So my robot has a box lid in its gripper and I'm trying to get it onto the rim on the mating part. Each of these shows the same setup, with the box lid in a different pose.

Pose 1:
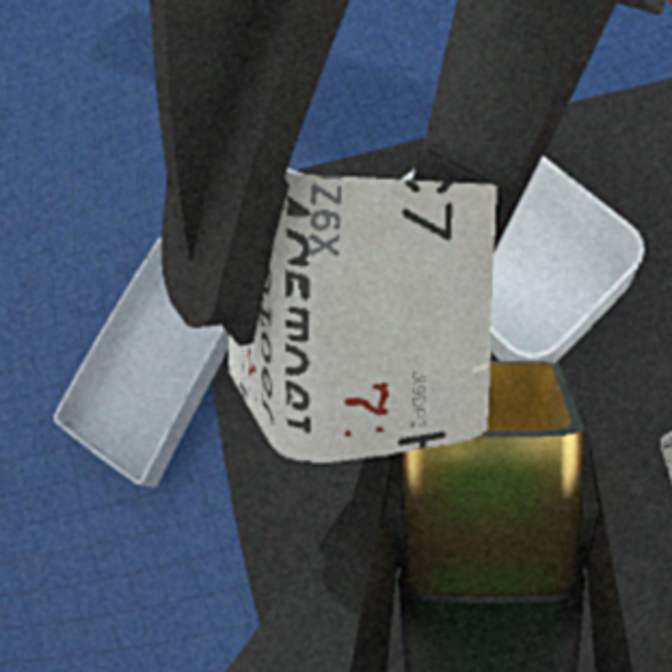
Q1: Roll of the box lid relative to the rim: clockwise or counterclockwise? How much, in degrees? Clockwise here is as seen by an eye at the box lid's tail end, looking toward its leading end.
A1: counterclockwise, 33 deg

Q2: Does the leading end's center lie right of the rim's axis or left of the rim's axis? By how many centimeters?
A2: left, 2.14 cm

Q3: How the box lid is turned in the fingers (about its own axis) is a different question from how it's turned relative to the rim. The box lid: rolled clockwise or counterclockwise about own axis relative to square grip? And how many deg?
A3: clockwise, 21 deg

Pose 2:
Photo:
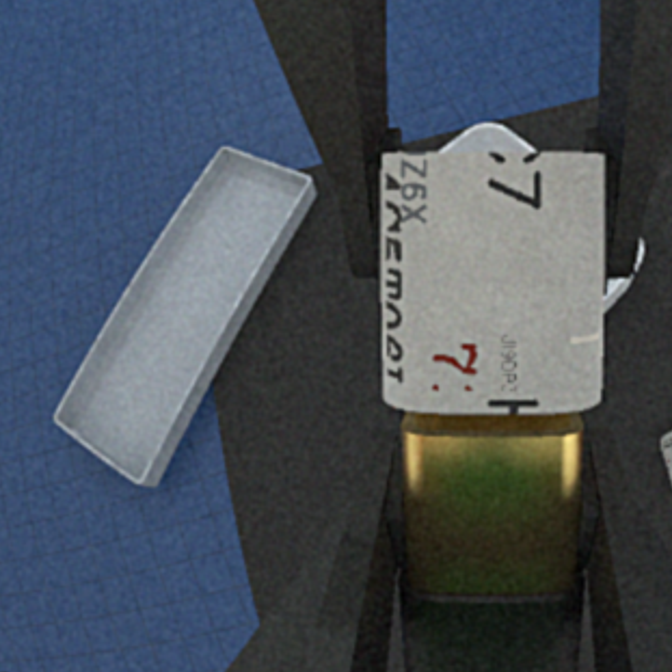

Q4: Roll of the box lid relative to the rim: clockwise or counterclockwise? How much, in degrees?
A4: 0 deg

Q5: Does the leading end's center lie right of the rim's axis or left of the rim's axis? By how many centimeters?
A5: 0.00 cm

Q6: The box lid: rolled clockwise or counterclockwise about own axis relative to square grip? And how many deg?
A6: 0 deg

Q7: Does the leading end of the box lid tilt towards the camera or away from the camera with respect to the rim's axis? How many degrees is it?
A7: 0 deg

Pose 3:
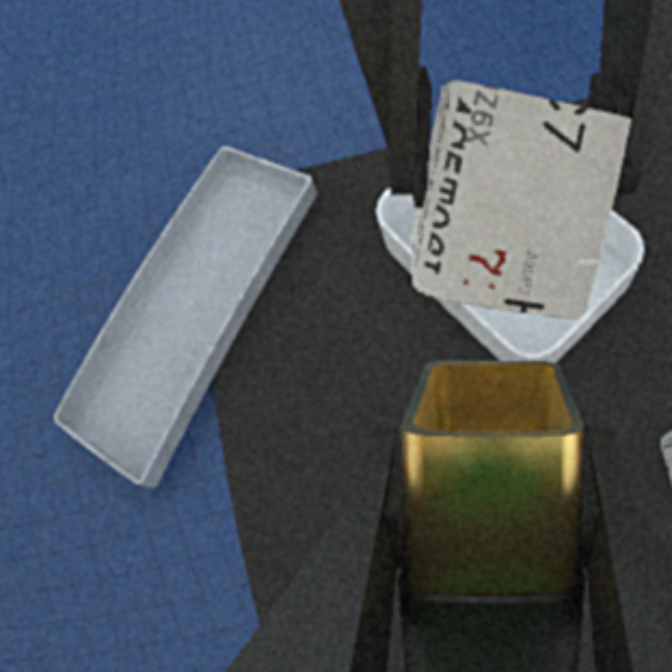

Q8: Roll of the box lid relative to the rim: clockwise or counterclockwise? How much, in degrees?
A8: counterclockwise, 9 deg

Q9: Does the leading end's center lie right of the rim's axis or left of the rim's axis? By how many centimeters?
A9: left, 0.07 cm

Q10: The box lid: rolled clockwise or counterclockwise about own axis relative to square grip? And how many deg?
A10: clockwise, 2 deg

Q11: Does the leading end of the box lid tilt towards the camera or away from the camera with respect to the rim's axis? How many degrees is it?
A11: away, 8 deg

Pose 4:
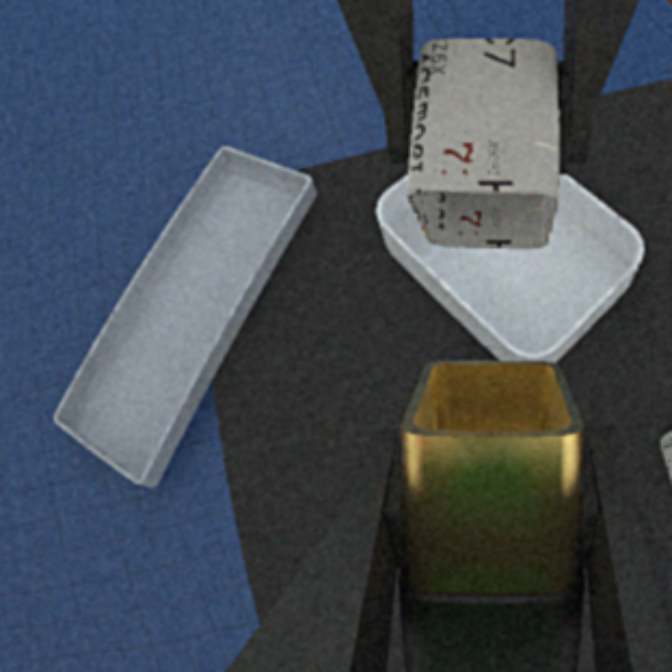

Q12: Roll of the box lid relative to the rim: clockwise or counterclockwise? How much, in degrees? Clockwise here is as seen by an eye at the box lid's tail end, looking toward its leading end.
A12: clockwise, 2 deg

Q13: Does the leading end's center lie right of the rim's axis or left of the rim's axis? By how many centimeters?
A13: left, 0.13 cm

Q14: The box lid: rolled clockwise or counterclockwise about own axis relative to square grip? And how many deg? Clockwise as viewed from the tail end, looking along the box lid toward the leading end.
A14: clockwise, 1 deg

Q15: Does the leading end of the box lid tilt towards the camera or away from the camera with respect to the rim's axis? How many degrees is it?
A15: towards, 19 deg

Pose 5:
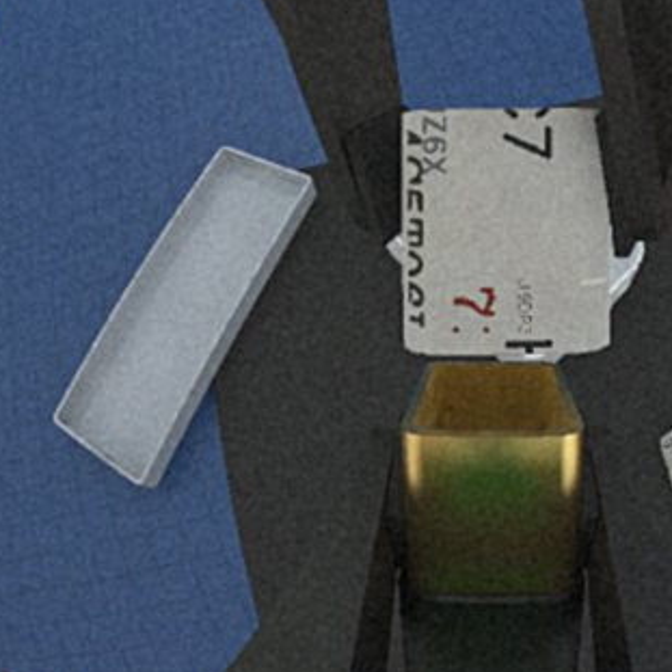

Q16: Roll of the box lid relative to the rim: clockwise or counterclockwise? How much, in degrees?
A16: counterclockwise, 1 deg

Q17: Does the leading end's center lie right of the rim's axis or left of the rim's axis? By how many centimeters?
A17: right, 0.16 cm

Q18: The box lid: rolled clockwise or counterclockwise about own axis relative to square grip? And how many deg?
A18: counterclockwise, 30 deg

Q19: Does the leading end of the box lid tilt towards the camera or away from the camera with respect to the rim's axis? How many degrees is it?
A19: 0 deg

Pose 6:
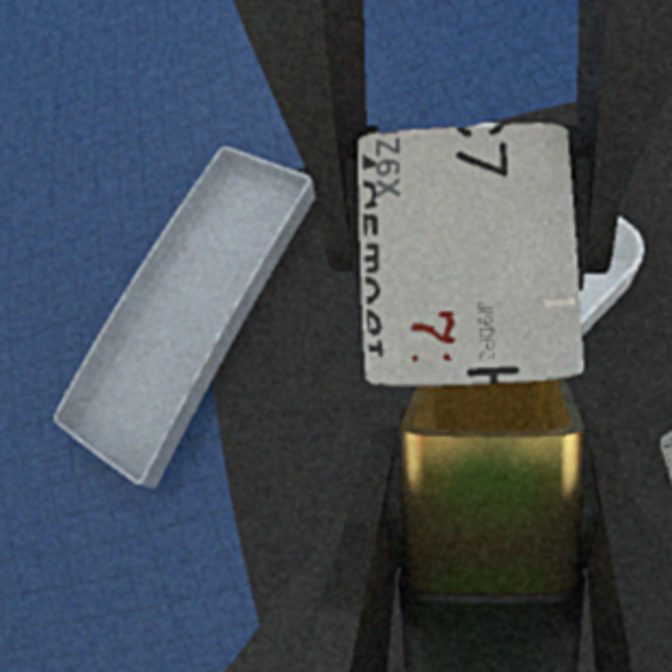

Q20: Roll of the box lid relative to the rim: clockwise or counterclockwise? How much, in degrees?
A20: 0 deg

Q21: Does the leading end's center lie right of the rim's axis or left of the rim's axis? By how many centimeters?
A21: left, 0.22 cm

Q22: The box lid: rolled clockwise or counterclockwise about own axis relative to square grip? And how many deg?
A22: 0 deg

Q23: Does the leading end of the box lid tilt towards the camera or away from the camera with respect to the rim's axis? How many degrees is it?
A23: towards, 8 deg

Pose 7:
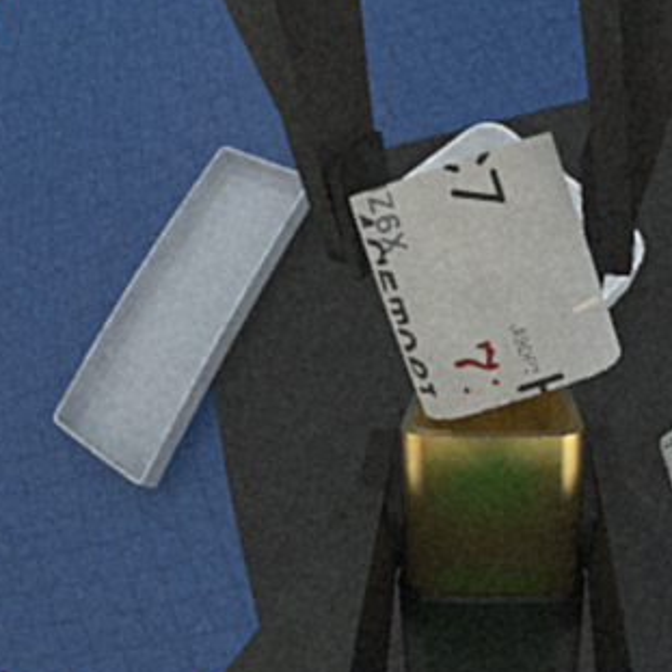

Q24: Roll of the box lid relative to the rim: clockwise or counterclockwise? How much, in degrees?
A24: 0 deg

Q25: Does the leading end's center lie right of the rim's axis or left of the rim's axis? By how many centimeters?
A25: right, 0.38 cm

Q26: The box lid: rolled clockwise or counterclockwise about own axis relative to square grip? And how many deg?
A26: counterclockwise, 18 deg

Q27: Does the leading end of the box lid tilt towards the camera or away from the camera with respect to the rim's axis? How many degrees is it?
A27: away, 3 deg

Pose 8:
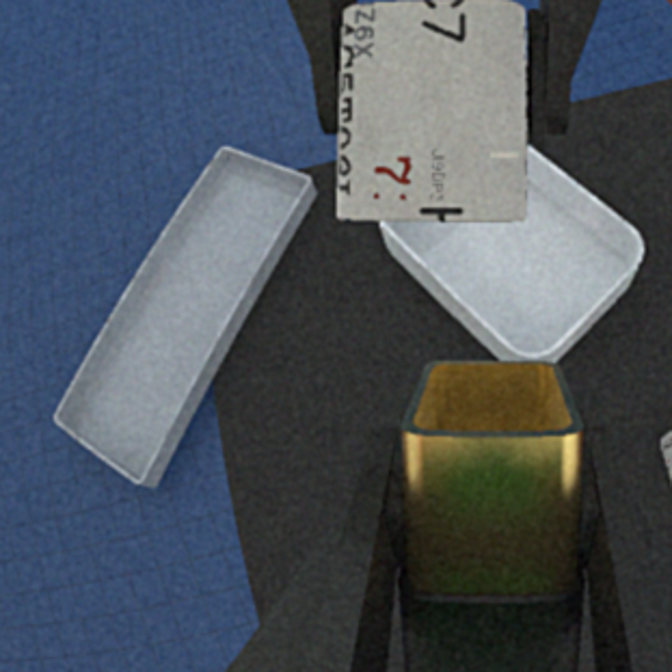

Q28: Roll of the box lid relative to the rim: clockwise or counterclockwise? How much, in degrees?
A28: clockwise, 4 deg

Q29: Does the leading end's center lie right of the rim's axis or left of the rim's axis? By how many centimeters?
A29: left, 0.74 cm

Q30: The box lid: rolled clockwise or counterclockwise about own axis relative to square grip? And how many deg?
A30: clockwise, 4 deg

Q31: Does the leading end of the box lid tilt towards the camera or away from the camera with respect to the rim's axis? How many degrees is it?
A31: 0 deg
